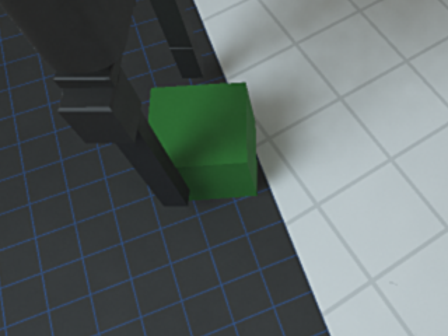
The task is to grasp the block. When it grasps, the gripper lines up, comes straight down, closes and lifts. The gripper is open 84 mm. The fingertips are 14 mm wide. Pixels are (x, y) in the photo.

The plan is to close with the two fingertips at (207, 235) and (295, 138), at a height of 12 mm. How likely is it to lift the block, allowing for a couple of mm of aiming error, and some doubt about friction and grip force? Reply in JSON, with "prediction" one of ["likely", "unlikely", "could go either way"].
{"prediction": "unlikely"}
